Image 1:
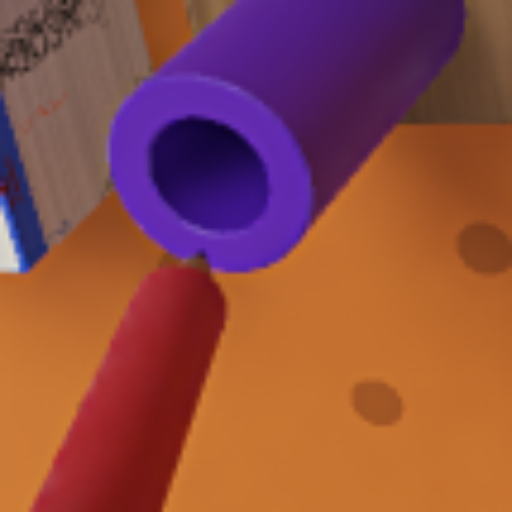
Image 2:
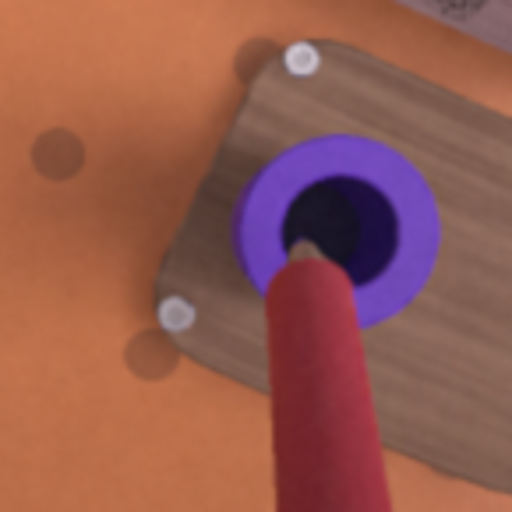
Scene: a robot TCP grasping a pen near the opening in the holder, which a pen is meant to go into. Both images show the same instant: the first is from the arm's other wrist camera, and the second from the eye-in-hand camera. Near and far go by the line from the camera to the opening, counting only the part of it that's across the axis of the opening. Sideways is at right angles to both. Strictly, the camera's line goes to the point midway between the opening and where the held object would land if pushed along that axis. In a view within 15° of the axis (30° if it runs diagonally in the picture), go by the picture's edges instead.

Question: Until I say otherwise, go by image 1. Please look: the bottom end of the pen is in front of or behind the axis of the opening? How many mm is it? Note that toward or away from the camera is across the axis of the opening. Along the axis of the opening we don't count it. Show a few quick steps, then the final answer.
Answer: Leading end at [201, 254], opening at [207, 177]
Gap along the axis ≈ 9.1 mm
Pushed straight in, it lands at [239, 213]
Its miss has a component of 5.4 px away from the viewer
Scale that way ≈ 7.39 px/mm
Offset = 5.4 / 7.39 = 0.7 mm
=> behind, 0.7 mm
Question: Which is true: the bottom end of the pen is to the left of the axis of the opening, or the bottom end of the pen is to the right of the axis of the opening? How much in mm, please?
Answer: right, 5.0 mm
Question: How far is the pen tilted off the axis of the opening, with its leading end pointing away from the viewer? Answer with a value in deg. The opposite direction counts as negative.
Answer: +21
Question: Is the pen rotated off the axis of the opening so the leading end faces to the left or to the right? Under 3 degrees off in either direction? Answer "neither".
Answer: left
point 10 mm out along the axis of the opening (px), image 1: [164, 222]
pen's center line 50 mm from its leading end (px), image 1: [116, 464]
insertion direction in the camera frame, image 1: [0.26, -0.47, 0.84]
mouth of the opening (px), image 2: [339, 233]
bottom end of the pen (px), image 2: [302, 239]
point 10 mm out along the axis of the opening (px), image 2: [347, 233]
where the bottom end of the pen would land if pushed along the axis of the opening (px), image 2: [297, 238]
